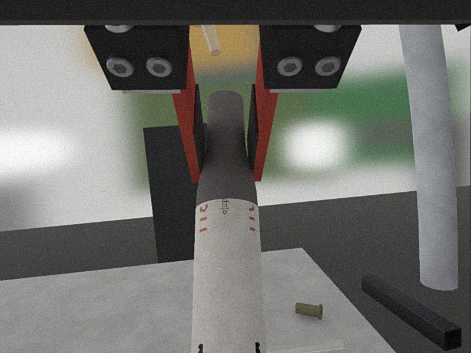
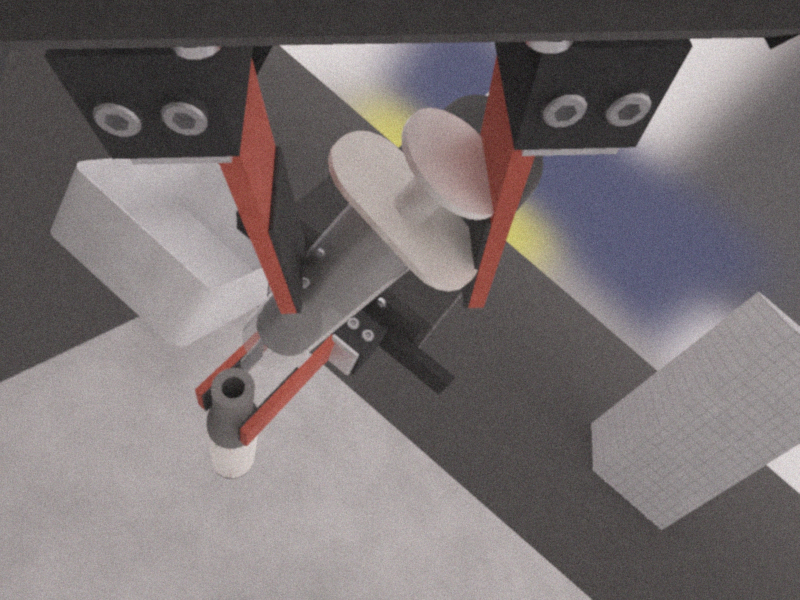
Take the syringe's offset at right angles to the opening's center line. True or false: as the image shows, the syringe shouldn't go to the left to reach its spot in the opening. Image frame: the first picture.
True
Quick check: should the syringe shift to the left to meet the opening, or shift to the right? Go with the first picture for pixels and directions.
It should shift to the right.
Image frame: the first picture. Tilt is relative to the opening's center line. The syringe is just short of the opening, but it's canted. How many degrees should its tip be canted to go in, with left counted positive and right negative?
+14°
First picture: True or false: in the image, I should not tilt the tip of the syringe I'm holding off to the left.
False
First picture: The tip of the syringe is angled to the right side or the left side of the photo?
It is angled to the right side.
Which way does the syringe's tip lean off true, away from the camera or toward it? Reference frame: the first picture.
Away
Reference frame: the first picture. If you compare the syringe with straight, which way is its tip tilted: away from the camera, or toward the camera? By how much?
Away from the camera, 12 degrees
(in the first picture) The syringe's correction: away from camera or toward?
Away from the camera.
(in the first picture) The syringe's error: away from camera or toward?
Toward the camera.
